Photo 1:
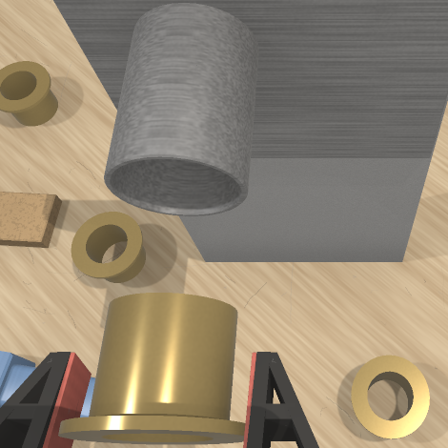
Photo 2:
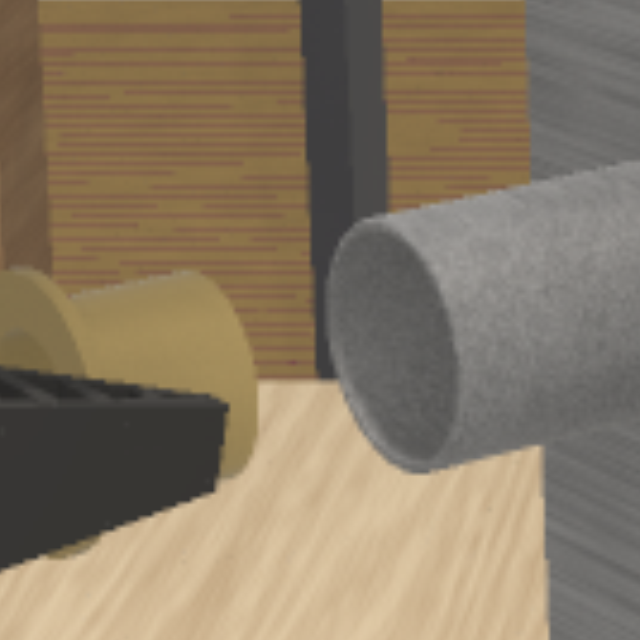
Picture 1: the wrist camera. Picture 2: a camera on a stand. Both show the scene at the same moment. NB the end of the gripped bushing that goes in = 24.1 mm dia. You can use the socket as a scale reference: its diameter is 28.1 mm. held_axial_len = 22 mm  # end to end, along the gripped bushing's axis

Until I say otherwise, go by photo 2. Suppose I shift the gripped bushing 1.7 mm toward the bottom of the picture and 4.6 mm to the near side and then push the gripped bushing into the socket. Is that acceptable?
No. That move goes the wrong way. Shift the gripped bushing 1.7 mm toward the bottom of the picture and 4.6 mm to the far side. Then slide it straight in.

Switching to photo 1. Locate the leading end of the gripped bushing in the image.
(174, 310)

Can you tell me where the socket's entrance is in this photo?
(177, 189)

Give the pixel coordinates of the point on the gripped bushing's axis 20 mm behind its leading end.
(160, 423)

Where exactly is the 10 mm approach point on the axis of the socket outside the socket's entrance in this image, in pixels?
(171, 232)

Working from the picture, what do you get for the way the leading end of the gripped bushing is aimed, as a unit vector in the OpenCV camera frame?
[0.00, -0.88, 0.48]

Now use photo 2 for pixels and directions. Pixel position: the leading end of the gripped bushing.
(205, 375)

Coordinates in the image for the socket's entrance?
(391, 346)

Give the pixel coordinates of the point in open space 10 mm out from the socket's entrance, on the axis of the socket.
(319, 363)

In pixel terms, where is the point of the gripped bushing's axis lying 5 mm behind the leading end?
(167, 383)

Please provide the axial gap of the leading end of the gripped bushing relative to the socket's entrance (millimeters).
27.3 mm

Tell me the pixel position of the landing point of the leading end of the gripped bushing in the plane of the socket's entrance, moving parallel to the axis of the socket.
(407, 328)

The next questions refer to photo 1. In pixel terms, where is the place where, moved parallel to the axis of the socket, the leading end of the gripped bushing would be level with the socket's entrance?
(190, 183)
